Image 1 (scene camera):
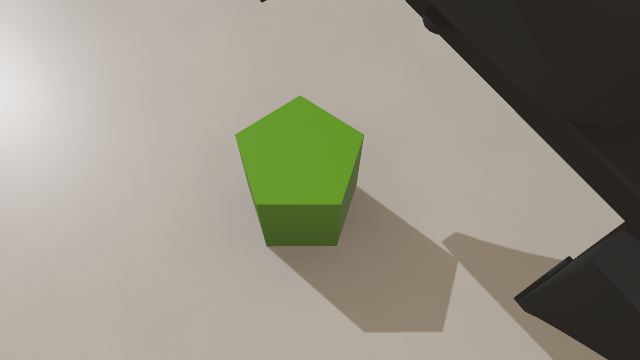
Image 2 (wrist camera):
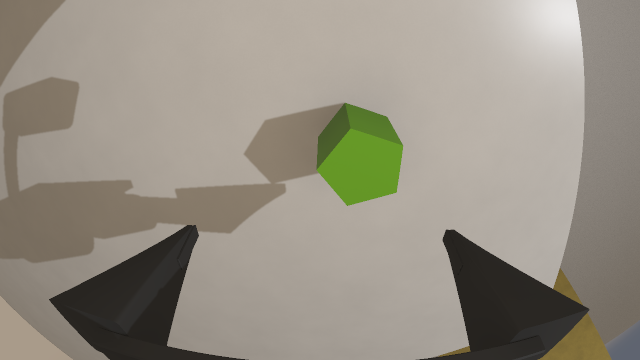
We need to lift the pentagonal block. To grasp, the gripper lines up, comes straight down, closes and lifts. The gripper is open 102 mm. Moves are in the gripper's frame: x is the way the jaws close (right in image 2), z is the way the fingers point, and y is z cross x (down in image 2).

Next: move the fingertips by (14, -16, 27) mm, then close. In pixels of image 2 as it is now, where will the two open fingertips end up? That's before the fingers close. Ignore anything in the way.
(239, 164) and (461, 168)

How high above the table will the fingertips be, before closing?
40 mm

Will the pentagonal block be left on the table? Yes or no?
Yes

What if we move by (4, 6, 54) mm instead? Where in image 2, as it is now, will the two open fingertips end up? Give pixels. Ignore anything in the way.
(238, 175) and (417, 179)

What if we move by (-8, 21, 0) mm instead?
(193, 262) and (415, 269)

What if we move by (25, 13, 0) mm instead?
(258, 256) and (482, 253)

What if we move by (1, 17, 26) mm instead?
(223, 221) and (421, 225)

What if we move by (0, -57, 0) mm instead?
(165, 94) and (480, 99)

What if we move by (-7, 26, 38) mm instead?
(219, 219) and (400, 223)

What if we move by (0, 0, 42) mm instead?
(225, 177) and (418, 181)
